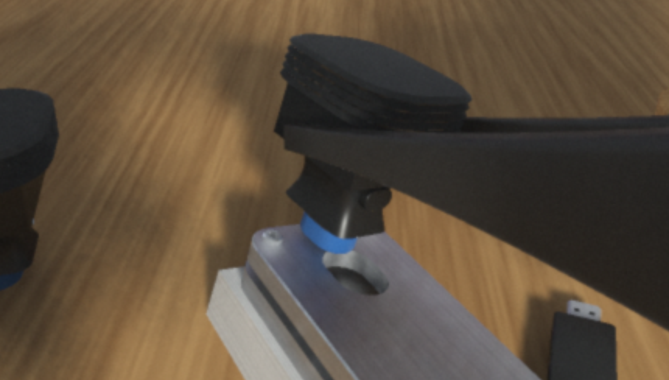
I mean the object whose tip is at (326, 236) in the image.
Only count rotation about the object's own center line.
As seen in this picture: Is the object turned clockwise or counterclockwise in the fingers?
Counterclockwise
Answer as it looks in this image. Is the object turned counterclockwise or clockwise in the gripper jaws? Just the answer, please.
Counterclockwise
